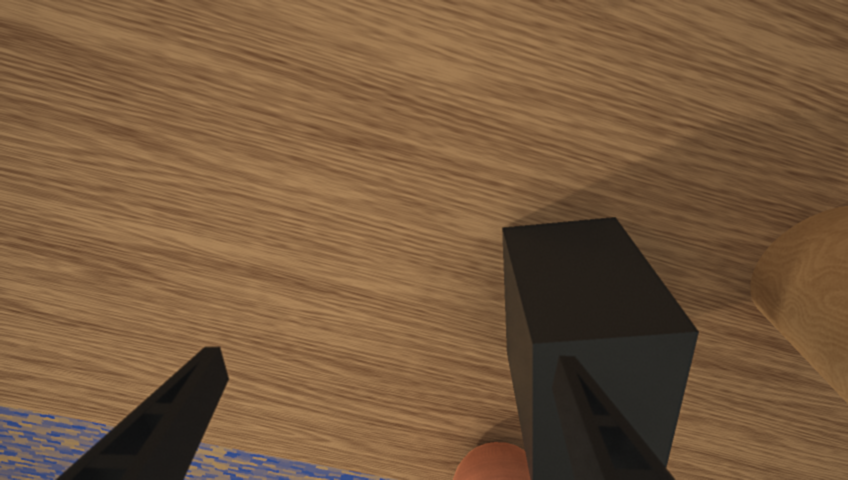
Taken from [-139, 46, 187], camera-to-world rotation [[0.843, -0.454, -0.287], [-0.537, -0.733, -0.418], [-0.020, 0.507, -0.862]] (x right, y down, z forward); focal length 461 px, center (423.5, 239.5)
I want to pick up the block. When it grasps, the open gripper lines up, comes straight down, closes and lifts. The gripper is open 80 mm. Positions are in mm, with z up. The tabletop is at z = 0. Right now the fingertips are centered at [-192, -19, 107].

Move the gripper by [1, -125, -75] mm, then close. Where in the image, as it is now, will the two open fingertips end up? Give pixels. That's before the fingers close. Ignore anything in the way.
[467, 407] and [630, 412]

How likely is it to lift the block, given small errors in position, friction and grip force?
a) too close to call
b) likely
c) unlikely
c
